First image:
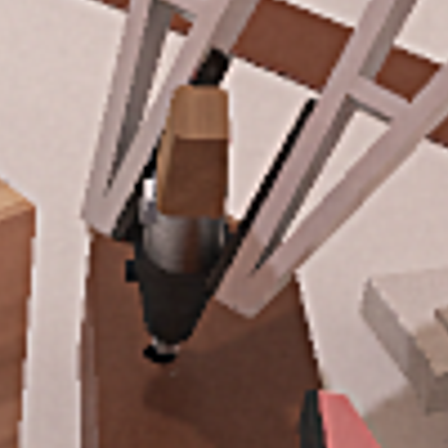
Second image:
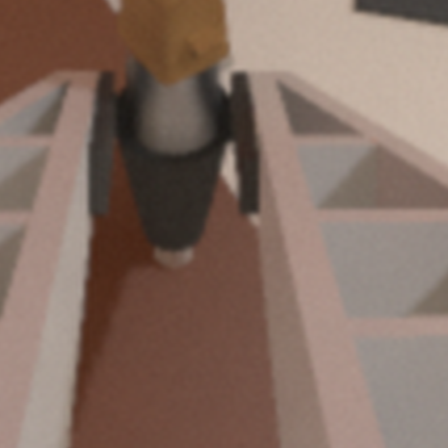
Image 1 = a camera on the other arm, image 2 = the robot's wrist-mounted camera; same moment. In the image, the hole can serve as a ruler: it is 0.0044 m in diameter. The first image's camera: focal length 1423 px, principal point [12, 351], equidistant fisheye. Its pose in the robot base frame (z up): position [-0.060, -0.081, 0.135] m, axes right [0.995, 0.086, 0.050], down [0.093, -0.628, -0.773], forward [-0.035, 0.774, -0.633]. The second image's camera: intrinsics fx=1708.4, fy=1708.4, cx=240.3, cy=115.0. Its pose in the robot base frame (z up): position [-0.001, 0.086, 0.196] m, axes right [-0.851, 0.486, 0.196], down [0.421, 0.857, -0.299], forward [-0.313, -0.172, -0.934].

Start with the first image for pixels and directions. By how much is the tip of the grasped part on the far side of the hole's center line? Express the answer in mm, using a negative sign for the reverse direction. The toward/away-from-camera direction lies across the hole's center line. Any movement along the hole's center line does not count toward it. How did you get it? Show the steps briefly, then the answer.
The first image: tip at [167, 342], hole at [160, 353]
The second image: tip at [173, 252], hole at [172, 239]
Let g be the gap along the axis, d the offset away from the first image's camera, and s the offset to the right in the first image
s ≈ 0.6 mm
In the first image it looks 1.6 mm out along the axis: 0.78 g + 0.63 d = 1.6
In the second image it looks 0.9 mm across the axis (right is positive): 0.84 d - 0.54 s = 0.9
Solving: g = 0.9 mm, d = 1.5 mm
=> 1.5
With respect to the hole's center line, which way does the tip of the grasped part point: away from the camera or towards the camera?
Away
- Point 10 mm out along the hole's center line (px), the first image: [169, 292]
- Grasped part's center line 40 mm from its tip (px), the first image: [194, 158]
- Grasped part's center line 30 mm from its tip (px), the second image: [173, 76]
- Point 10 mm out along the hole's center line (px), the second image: [187, 216]
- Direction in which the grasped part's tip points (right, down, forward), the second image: [-0.03, 0.61, 0.79]
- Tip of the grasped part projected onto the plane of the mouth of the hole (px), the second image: [172, 254]
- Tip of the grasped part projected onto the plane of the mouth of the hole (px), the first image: [166, 347]
